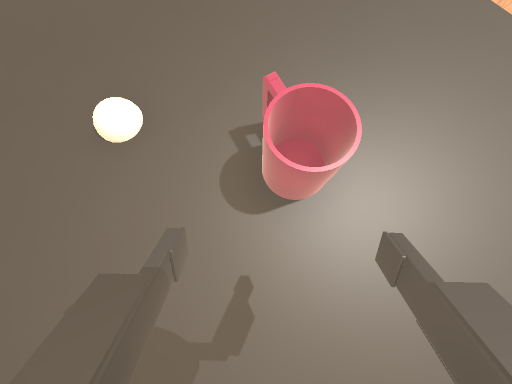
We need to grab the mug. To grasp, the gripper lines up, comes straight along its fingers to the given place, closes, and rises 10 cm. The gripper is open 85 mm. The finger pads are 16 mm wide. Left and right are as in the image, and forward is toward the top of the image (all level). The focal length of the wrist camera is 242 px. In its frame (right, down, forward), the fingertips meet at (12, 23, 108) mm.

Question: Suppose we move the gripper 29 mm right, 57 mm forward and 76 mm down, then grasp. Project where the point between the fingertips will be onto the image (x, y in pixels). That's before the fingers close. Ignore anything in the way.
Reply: (307, 174)

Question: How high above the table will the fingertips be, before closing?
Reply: 67 mm

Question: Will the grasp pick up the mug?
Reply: No

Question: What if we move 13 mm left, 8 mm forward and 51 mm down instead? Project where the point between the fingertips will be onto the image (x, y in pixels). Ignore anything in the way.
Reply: (255, 232)

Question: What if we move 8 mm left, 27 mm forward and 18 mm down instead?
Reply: (262, 193)

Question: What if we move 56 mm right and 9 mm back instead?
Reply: (411, 264)

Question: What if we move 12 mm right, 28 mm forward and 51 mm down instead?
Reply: (292, 203)
